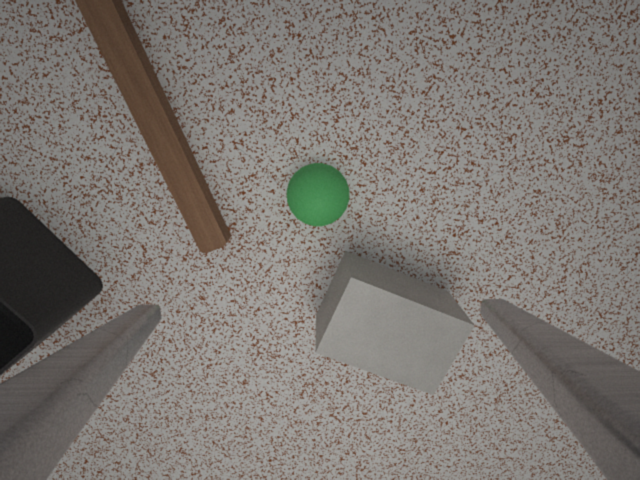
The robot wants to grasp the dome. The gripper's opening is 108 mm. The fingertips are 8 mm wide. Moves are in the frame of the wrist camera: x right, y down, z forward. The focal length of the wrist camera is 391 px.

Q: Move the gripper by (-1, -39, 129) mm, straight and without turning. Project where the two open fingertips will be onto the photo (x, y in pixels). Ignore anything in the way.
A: (238, 217) and (400, 215)

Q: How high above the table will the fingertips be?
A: 42 mm

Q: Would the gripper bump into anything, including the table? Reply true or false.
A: false
